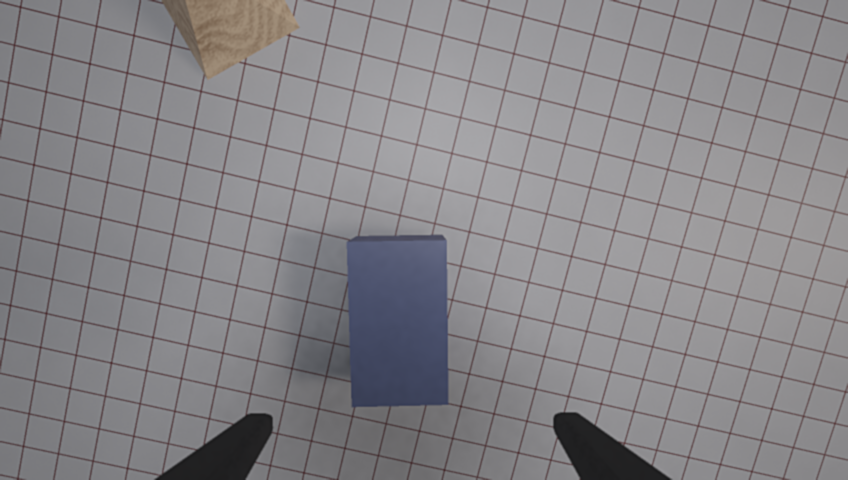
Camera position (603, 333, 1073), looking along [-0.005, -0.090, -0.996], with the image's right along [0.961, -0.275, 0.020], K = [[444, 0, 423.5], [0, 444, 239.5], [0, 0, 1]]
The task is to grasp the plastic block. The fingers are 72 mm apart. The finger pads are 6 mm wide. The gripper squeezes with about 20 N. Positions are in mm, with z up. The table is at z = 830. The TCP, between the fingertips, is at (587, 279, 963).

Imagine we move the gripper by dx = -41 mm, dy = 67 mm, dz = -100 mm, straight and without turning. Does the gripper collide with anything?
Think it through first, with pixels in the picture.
Path of the gripper's tip: (414, 422) to (291, 209)
Height above the table: 133 mm to 34 mm
Nothing is in the way.
Answer: No
